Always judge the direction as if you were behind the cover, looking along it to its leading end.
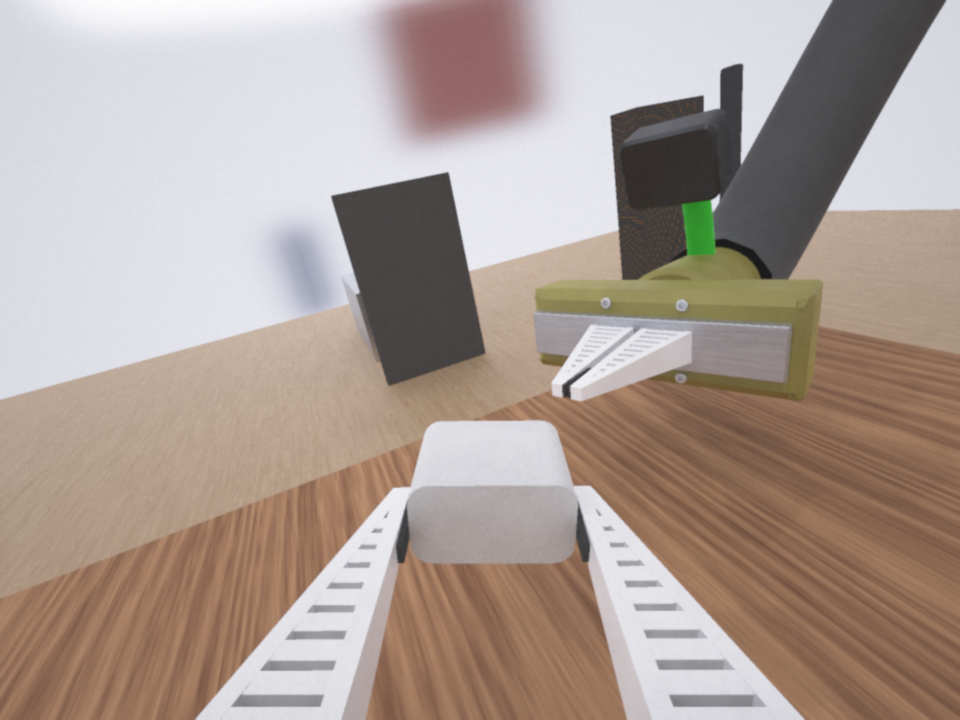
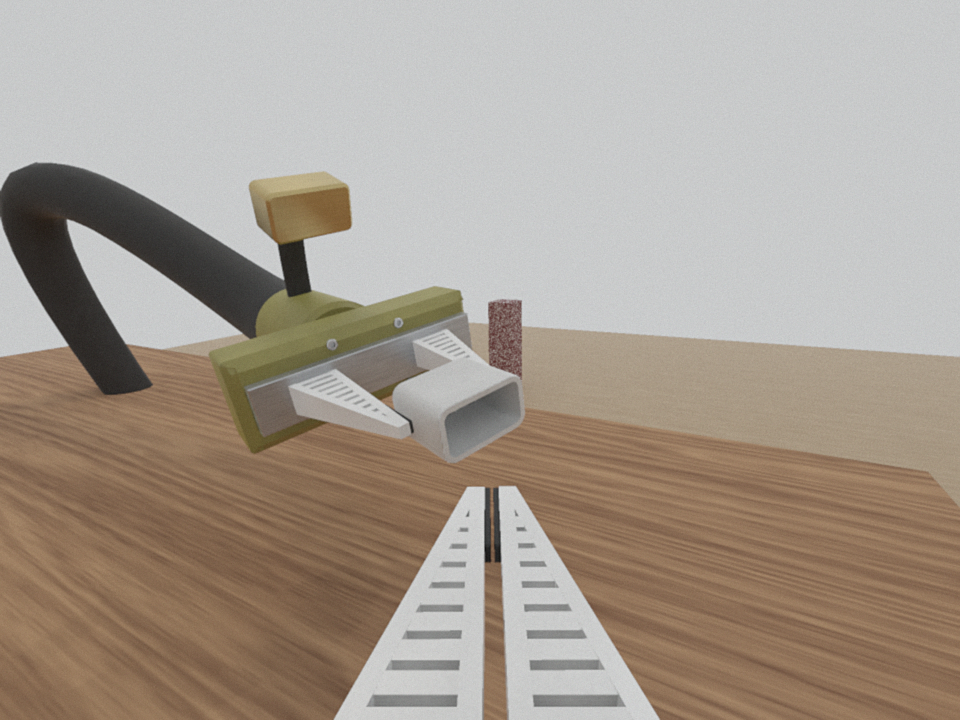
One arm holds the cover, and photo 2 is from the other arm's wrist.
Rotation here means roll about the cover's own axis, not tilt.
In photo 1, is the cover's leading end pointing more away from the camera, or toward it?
Away
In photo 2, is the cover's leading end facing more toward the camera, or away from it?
Toward
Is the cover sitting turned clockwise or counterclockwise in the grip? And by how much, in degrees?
0 deg
